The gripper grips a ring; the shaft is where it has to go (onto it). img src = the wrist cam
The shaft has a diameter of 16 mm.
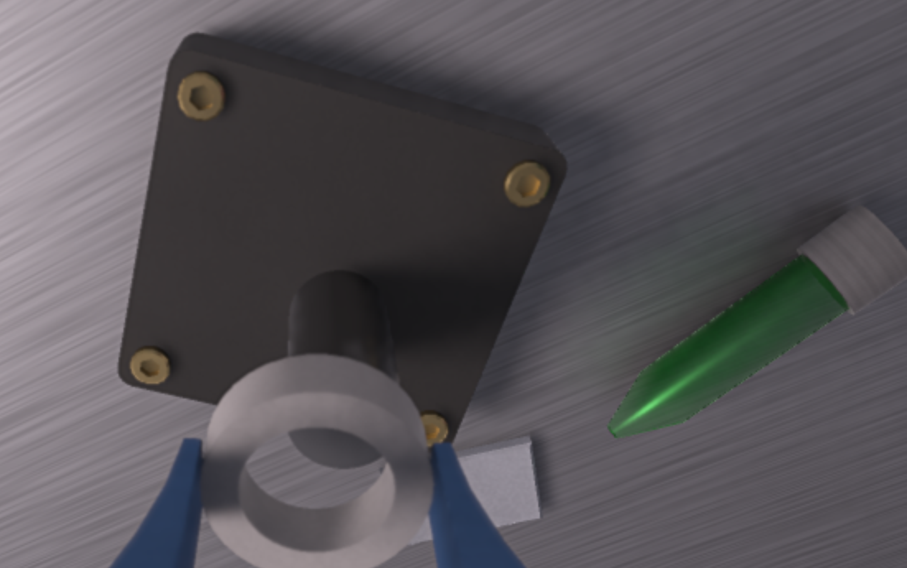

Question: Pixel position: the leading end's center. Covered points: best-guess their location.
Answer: (315, 450)
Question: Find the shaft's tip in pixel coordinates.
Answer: (345, 420)
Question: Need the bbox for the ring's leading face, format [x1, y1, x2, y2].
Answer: [206, 354, 424, 534]
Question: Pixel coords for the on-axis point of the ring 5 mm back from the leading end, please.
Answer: (316, 474)
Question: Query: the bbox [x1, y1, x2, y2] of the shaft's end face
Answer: [286, 367, 404, 468]
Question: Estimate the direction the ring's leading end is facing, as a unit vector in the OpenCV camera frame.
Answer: [0.01, -0.58, 0.82]
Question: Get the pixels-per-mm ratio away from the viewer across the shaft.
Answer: 6.3
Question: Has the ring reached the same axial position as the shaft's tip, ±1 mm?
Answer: No
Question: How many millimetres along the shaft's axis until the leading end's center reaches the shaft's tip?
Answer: 12.1 mm
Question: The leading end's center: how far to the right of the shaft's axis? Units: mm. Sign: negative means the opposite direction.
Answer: -4.0
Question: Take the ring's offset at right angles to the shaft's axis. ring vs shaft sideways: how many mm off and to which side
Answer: 4.0 mm, left
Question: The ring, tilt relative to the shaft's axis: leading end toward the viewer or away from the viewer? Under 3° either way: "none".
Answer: none
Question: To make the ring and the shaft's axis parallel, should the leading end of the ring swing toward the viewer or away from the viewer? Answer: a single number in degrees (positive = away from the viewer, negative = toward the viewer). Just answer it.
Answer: 1
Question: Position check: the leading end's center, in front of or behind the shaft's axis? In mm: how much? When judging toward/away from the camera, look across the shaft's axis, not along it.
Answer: In front, 3.3 mm
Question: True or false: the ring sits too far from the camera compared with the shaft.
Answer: False
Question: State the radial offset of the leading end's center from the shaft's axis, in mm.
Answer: 5.1 mm
